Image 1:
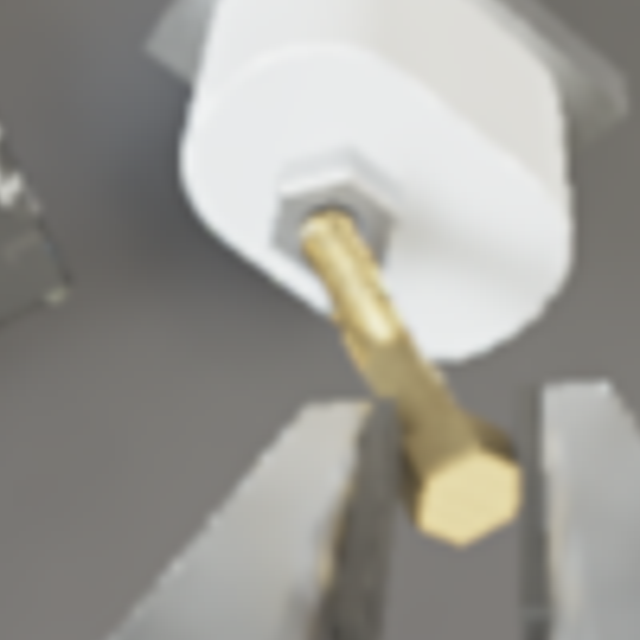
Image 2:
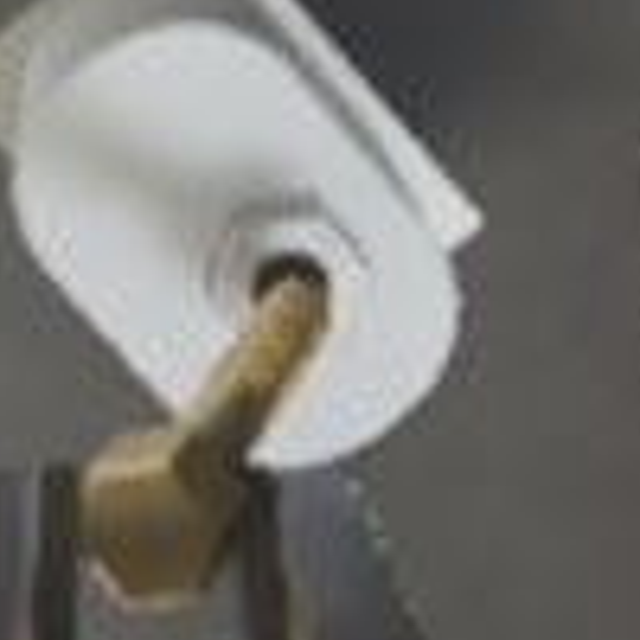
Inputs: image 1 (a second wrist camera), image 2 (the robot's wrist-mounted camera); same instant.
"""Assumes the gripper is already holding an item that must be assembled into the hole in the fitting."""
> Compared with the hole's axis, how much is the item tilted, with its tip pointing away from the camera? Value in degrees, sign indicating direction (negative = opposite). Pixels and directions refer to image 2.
8

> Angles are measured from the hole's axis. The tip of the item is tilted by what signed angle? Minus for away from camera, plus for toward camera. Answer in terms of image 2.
-8°

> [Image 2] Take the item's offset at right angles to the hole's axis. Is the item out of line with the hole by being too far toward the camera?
No

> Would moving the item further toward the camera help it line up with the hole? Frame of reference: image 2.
Yes

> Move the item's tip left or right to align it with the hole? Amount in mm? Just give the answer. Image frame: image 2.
left, 0.2 mm
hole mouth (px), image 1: (334, 231)
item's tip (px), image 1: (326, 239)
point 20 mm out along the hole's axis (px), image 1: (322, 353)
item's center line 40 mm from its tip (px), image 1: (466, 490)
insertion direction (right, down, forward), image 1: [0.06, -0.58, 0.81]
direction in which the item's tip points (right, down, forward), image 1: [-0.29, -0.53, 0.80]
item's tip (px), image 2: (301, 312)
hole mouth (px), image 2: (291, 289)
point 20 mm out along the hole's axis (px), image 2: (322, 390)
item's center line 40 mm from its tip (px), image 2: (150, 528)
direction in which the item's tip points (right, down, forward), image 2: [0.33, -0.11, 0.94]
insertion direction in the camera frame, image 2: [-0.02, -0.15, 0.99]
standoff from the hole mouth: 2.6 mm
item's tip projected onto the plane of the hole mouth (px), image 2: (297, 300)
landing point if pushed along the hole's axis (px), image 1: (327, 224)

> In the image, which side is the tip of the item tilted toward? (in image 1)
Left

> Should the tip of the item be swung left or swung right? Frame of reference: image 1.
It should be swung right.
